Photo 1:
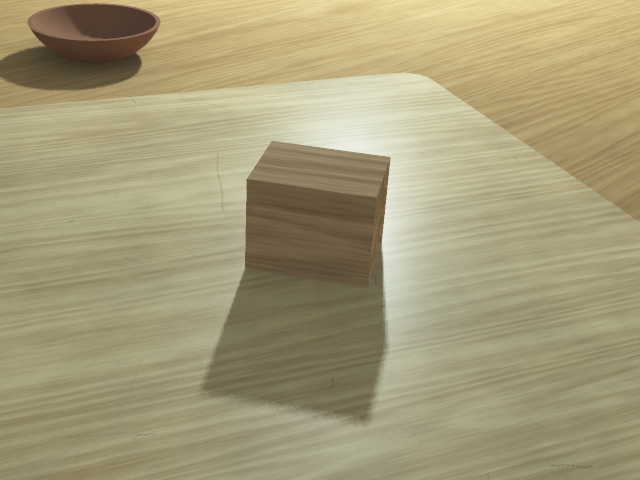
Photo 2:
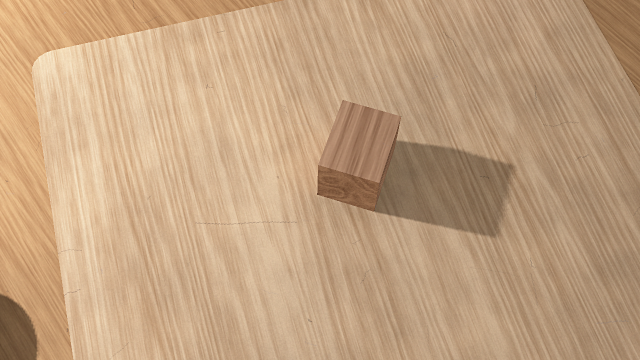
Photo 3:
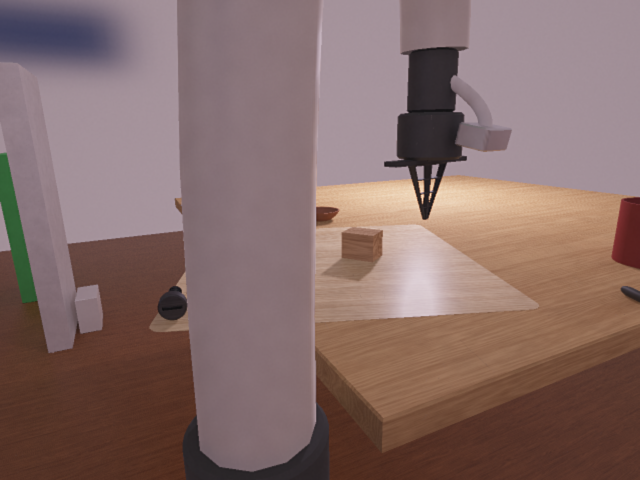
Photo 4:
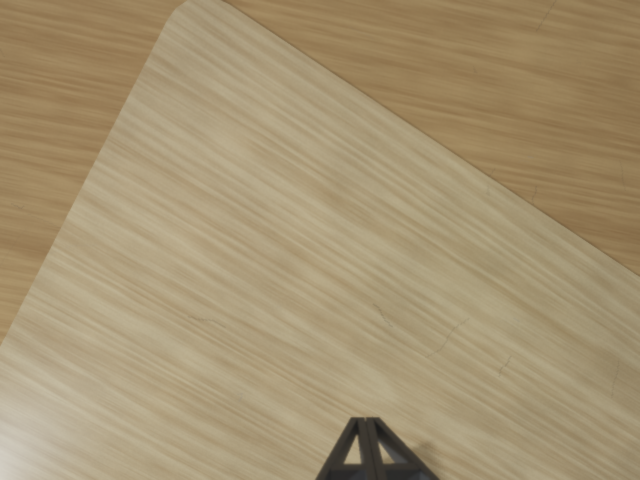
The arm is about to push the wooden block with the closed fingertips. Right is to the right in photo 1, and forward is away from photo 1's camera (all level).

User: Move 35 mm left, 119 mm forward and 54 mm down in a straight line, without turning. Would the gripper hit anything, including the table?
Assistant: No
